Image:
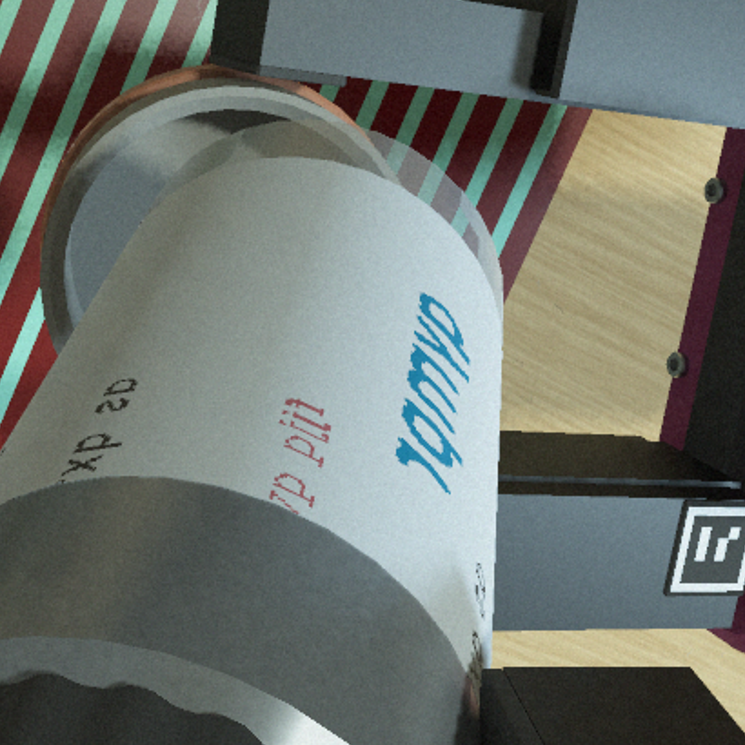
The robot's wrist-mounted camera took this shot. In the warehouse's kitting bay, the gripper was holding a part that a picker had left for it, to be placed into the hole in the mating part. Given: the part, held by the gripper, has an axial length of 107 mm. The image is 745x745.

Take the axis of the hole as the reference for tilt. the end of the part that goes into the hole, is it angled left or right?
right
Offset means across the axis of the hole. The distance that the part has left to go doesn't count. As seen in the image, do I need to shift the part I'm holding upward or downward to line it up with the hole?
downward
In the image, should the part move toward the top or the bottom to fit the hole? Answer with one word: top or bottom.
bottom
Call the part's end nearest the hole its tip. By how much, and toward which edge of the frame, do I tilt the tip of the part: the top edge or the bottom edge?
15° toward the bottom edge
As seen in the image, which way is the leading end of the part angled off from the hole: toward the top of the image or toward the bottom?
top
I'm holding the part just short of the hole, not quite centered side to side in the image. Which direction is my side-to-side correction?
Leftward.
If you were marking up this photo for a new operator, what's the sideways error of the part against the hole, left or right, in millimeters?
Right, 9.0 mm
